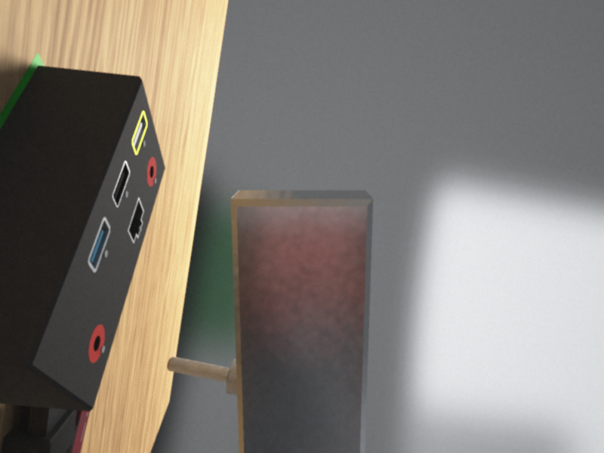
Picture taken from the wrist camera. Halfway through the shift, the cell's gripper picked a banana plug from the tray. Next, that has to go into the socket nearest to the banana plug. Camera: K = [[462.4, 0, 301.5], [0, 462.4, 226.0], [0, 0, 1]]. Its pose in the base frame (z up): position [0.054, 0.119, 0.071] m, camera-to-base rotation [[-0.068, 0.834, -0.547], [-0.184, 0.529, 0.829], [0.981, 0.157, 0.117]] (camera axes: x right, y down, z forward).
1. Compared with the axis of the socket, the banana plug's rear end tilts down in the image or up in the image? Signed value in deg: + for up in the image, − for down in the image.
-6
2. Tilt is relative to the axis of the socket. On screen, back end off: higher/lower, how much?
Lower, 6°
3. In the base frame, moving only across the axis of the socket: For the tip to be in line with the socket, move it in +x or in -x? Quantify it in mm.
-x, 2 mm
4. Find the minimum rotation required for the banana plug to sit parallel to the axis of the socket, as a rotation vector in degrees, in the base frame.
[-1, -7, -1]
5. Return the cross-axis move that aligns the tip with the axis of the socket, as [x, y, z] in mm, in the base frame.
[-2.2, -5.1, -0.6]
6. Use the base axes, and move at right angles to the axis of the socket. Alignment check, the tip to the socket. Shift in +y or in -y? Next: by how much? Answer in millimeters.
-y, 5 mm
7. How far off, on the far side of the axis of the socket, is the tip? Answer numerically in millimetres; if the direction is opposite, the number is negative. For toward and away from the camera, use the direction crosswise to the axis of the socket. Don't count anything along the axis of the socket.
4
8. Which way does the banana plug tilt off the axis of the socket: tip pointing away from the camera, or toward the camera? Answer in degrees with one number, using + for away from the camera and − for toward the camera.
3
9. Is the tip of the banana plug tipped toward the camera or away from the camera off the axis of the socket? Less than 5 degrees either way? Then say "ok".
ok
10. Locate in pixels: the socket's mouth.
[96, 343]
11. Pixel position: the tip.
[168, 363]
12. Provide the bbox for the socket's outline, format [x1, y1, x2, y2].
[93, 335, 100, 351]
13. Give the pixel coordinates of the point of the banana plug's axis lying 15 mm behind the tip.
[220, 373]
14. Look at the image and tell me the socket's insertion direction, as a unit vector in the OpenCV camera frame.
[-0.99, -0.10, -0.03]
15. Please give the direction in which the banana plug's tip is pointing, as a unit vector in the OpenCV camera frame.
[-0.98, -0.18, 0.06]
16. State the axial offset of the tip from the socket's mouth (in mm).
19 mm
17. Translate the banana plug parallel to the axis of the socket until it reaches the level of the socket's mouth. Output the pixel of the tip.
[99, 357]
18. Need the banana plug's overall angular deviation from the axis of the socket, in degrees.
7 degrees
